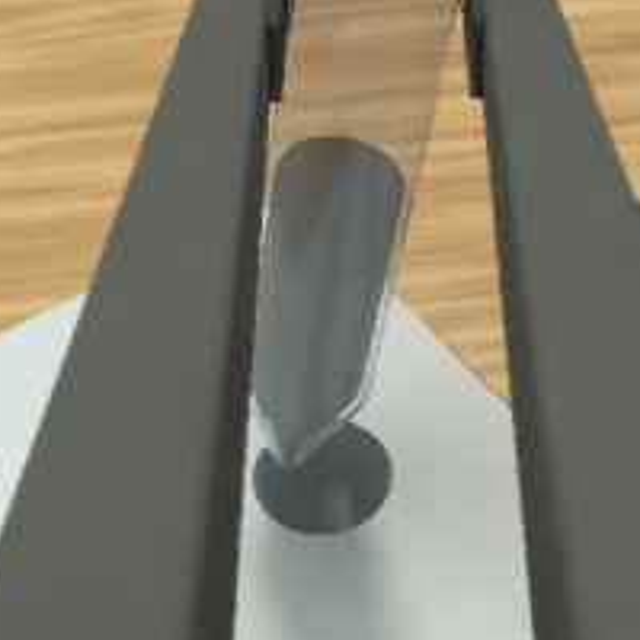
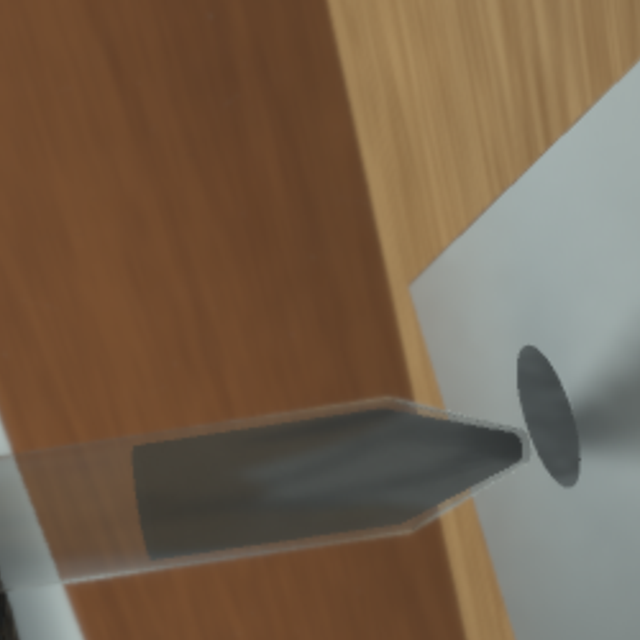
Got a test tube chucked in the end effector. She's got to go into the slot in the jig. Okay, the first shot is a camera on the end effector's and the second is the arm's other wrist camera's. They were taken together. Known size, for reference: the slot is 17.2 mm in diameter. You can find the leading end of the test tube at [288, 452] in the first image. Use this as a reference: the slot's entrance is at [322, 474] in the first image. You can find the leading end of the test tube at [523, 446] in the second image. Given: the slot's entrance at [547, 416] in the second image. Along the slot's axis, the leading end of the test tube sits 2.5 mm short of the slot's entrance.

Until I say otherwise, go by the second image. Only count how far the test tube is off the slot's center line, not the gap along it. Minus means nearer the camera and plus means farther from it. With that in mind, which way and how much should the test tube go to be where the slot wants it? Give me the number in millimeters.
-3.5 mm
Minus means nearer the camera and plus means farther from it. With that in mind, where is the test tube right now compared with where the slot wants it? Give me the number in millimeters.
+3.5 mm
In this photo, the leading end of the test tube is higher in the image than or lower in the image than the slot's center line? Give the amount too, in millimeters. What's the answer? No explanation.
2.6 mm lower
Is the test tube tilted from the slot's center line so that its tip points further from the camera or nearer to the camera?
further
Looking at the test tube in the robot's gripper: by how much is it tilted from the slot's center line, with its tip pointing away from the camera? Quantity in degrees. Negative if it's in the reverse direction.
7
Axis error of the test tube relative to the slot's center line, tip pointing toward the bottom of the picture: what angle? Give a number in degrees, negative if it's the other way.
7
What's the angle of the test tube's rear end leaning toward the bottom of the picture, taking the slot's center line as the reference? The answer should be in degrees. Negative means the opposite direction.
-7
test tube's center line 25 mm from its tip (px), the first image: [315, 311]
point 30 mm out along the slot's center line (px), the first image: [314, 297]
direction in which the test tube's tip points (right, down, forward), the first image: [-0.15, 0.82, 0.55]
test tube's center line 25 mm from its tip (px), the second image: [310, 477]
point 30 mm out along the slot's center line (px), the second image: [288, 486]
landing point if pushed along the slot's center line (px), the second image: [544, 440]
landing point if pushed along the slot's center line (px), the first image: [289, 466]
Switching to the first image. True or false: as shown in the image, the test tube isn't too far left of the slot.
False
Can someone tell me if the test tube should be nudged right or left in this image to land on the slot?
It should be nudged right.
